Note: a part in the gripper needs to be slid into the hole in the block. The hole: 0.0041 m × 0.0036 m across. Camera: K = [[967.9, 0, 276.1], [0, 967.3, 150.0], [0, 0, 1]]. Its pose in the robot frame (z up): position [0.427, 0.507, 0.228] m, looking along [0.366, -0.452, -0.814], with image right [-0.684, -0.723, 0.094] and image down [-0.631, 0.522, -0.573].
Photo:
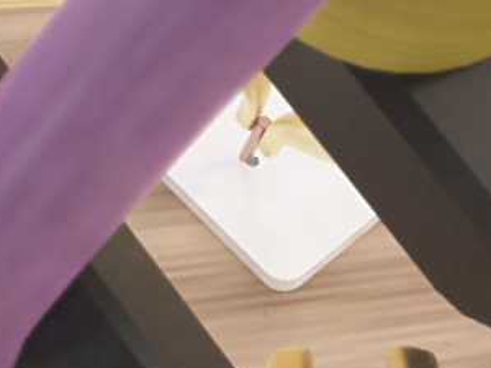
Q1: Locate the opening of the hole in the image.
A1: (252, 161)

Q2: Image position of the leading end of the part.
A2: (244, 156)

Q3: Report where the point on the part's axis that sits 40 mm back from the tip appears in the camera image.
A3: (262, 124)

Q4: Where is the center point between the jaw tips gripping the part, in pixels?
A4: (256, 134)

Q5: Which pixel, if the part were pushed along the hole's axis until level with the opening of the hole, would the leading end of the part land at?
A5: (244, 159)

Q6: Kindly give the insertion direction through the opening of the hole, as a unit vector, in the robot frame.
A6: [0.00, 0.00, -1.00]

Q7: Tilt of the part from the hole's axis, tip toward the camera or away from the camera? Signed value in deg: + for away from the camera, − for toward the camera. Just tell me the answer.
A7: +23.9

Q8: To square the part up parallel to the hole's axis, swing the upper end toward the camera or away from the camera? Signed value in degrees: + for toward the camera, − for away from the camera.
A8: -23.9

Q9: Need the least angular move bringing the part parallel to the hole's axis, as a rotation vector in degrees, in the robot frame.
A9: [14, 20, 0]

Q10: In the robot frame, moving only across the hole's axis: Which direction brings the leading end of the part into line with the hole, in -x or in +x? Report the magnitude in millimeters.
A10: -x, 2 mm

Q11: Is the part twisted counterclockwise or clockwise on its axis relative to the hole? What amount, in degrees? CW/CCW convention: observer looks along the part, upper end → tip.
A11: Can't tell exactly from this view: probably between 35.0° clockwise and 1.0° counterclockwise. A closer look or another angle would help.

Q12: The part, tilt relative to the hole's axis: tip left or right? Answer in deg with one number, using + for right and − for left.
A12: -4.8

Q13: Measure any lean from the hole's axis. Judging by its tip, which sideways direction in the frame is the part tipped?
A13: Left
